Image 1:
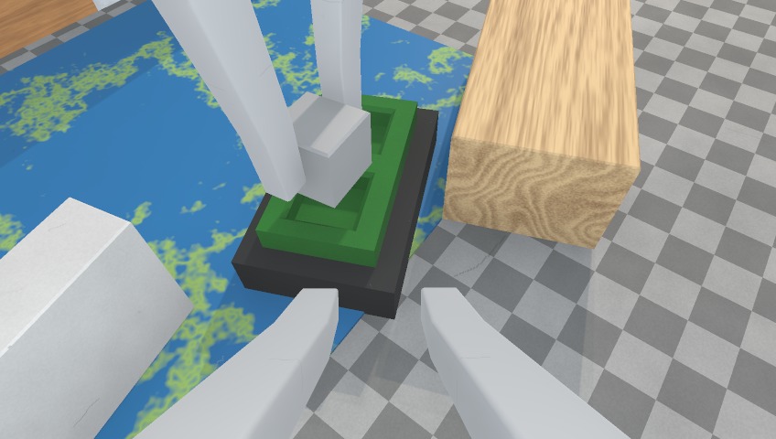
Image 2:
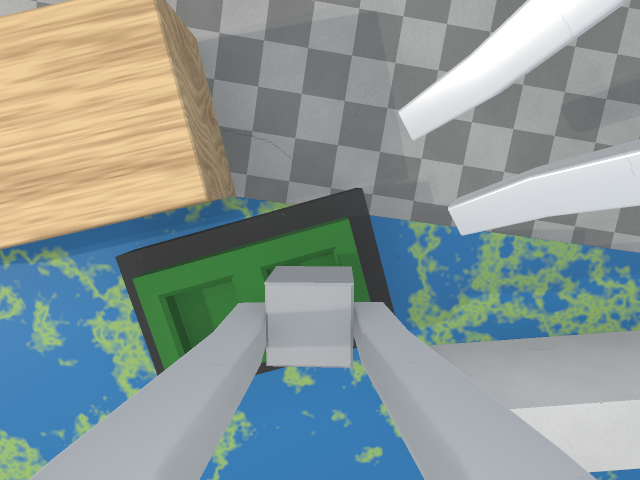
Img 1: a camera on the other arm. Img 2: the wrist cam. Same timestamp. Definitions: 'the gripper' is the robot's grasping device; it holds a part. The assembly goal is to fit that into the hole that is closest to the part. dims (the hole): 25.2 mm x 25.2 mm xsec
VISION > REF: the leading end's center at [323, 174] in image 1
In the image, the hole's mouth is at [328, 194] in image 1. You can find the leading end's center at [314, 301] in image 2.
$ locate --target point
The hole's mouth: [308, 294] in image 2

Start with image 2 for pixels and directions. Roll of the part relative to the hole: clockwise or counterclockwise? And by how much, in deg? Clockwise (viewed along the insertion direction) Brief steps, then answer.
Across its leading end, its midline runs from [279, 301] to [348, 302]
Matched to the hole, that would run from [281, 310] to [347, 293]
So it's rolled about 15° clockwise
Answer: clockwise, 15 degrees
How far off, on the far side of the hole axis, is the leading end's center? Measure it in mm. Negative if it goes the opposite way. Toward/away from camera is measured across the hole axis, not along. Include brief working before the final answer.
Image 2: leading end at [314, 301], hole at [308, 294]
Image 1: leading end at [323, 174], hole at [328, 194]
Let g be the gap along the axis, d the offset away from image 2's camera, and s the offset to the right in image 2
s ≈ 1.8 mm
In image 2 it looks 2.6 mm out along the axis: 0.27 g + 0.96 d - 0.02 s = 2.6
In image 1 it looks 7.2 mm out along the axis: 0.66 g + 0.49 d - 0.58 s = 7.2
Solving: g = 13.2 mm, d = -1.0 mm
Answer: -1.0
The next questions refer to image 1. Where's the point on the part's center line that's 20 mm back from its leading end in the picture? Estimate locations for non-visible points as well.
[317, 128]
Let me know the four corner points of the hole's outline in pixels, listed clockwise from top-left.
[307, 165], [369, 175], [352, 226], [285, 215]
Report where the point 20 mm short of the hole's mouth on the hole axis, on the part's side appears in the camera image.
[321, 156]
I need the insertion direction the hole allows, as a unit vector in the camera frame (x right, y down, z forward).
[0.02, 0.60, 0.80]
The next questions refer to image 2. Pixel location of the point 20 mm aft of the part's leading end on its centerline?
[309, 322]
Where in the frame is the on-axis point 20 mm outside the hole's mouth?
[308, 311]
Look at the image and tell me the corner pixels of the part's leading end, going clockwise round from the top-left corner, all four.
[279, 267], [349, 268], [348, 335], [280, 334]
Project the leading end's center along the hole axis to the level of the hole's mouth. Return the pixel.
[313, 291]
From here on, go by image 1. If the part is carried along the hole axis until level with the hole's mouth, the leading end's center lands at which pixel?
[328, 198]
